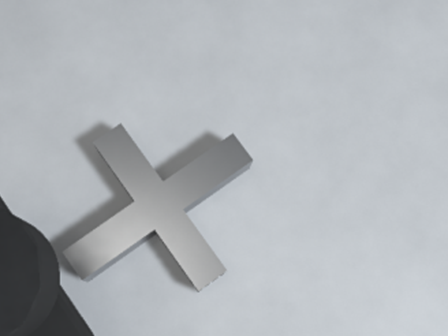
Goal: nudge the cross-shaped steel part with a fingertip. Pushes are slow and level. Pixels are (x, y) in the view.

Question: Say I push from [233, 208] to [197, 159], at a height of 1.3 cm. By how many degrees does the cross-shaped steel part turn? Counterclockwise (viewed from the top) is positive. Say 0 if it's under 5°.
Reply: 24
